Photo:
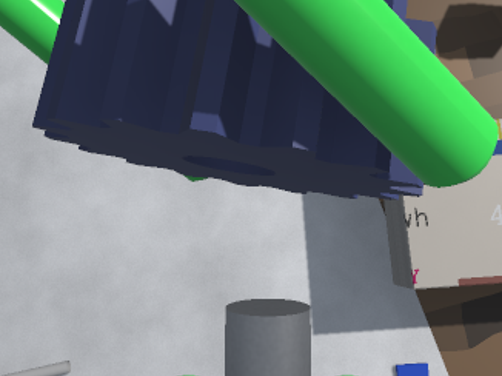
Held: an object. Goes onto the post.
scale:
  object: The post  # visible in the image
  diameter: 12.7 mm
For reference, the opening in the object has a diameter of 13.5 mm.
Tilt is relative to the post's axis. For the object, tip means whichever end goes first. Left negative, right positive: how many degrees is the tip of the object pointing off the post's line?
-9.3°

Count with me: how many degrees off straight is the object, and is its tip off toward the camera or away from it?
6.2 degrees, toward the camera.

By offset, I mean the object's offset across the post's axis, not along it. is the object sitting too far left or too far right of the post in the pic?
too far left

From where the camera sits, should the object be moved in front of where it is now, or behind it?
behind

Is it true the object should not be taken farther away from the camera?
No

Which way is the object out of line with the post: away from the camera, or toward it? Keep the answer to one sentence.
It is out of line toward the camera.
